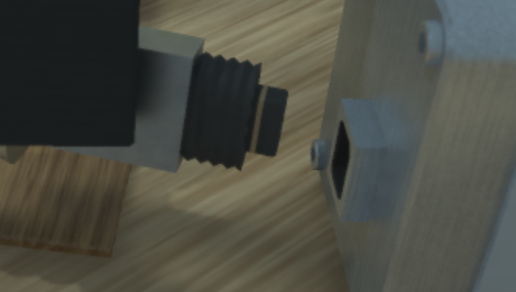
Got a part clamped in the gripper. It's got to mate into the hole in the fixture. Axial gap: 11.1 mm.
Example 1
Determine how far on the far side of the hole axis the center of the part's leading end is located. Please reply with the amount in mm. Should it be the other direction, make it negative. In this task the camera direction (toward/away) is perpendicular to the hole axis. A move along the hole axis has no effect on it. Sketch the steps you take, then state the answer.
Tip at (282, 123), hole at (340, 160)
Gap along the axis ≈ 11.1 mm
Pushed straight in, it lands at (347, 124)
Its miss has a component of 7.2 px closer to the camera
Scale that way ≈ 1.46 px/mm
Offset = 7.2 / 1.46 = 4.9 mm
Final answer: -4.9
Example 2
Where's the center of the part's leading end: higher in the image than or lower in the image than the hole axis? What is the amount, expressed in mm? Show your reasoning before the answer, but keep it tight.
Tip at (282, 123), hole at (340, 160)
Gap along the axis ≈ 11.1 mm
Pushed straight in, it lands at (347, 124)
Its miss has a component of 36.0 px up in the image
Scale that way ≈ 5.95 px/mm
Offset = 36.0 / 5.95 = 6.1 mm
Final answer: Higher, 6.1 mm
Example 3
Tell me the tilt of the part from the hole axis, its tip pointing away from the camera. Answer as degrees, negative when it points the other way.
-13
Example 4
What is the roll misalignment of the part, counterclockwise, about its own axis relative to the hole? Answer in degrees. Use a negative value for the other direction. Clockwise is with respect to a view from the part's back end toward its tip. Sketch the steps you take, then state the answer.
Across its tip, its midline runs from (277, 150) to (287, 96)
Matched to the hole, that would run from (278, 146) to (286, 100)
So it's rolled about 16° counterclockwise
Final answer: +16
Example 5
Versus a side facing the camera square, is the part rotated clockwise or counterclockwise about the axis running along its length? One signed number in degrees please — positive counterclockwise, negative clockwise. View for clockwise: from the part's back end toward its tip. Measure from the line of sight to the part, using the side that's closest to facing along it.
-21
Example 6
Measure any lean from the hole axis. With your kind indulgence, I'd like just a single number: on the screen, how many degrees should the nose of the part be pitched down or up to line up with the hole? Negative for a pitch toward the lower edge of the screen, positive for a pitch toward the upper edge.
+11°
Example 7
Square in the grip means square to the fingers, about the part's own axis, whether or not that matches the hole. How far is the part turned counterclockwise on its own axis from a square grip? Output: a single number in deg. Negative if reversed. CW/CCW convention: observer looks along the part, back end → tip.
-1
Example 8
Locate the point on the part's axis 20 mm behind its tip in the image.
(163, 100)
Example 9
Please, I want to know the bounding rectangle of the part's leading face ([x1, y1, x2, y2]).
[275, 89, 289, 158]
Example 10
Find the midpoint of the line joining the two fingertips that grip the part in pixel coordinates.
(55, 96)
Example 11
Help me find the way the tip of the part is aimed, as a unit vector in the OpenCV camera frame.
[0.98, 0.20, -0.06]
